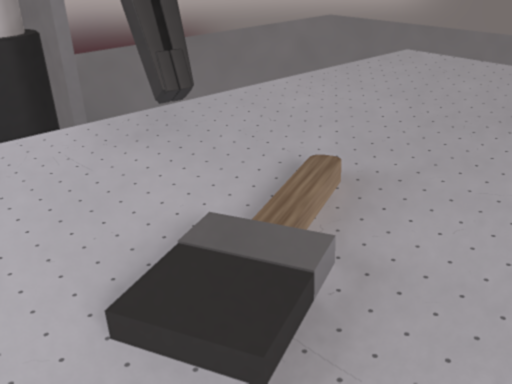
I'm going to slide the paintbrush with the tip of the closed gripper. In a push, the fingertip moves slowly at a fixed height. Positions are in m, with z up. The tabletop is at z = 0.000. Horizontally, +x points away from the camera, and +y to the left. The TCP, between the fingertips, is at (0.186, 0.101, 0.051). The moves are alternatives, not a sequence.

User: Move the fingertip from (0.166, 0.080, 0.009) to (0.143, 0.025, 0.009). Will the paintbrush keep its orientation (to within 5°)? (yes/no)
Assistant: no

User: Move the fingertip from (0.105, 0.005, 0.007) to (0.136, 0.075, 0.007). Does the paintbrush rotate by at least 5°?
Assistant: Yes

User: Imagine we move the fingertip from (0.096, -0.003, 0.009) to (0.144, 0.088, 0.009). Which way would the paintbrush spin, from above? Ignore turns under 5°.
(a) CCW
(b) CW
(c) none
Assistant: a

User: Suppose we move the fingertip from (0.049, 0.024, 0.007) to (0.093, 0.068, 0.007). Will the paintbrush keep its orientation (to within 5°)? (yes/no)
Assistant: no

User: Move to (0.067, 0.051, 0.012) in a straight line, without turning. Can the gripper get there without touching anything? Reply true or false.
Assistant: false

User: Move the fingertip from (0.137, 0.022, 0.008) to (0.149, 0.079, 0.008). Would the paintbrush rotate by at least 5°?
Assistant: Yes

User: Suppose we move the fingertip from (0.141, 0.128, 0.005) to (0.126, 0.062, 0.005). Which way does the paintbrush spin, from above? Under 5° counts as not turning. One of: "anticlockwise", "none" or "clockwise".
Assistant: clockwise

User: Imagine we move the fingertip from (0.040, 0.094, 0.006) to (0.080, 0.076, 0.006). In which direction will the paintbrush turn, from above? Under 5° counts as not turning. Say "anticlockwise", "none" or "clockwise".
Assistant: none

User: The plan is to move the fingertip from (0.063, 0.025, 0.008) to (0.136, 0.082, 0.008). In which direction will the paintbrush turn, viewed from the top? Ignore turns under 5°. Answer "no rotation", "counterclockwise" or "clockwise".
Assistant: clockwise

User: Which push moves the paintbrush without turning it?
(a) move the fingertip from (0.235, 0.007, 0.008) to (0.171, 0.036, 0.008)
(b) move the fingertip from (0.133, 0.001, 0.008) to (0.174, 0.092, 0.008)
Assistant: (a)

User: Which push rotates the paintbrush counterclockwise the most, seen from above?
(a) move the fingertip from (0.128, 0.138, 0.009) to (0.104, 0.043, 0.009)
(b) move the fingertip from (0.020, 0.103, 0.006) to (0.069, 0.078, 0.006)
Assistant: (a)
